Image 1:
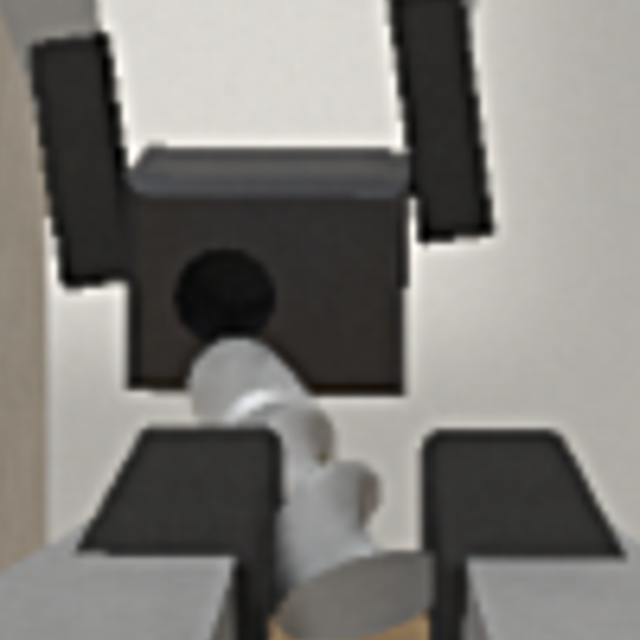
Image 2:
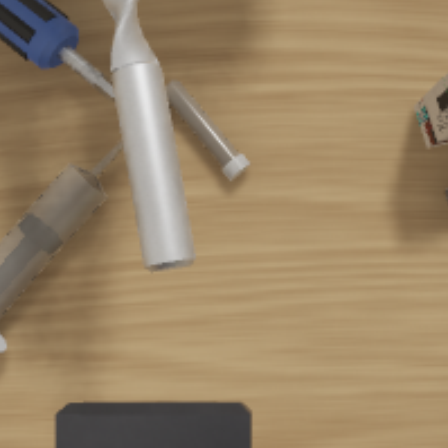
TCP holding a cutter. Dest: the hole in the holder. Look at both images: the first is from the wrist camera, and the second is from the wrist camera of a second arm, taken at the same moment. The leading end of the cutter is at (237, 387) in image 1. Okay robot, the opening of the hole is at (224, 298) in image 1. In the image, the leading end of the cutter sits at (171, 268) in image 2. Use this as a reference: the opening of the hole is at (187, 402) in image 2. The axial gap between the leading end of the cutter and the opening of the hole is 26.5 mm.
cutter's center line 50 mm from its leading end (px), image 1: (284, 466)
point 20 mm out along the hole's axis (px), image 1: (209, 339)
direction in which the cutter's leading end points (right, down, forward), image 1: [-0.16, -0.04, 0.99]
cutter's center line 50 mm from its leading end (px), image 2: (130, 37)
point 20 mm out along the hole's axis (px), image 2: (187, 297)
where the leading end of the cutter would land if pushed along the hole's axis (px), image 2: (171, 402)
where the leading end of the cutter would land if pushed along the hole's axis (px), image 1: (254, 327)

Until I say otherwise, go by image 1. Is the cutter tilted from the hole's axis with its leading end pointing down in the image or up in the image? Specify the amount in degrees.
down, 8.3°

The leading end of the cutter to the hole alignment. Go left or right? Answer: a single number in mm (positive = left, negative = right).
3

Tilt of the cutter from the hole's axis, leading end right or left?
left

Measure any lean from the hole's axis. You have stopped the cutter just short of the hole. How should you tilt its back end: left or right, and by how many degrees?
Left, 8.7°

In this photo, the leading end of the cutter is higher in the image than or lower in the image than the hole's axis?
lower

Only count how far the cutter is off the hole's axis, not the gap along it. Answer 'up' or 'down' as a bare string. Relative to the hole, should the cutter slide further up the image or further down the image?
up
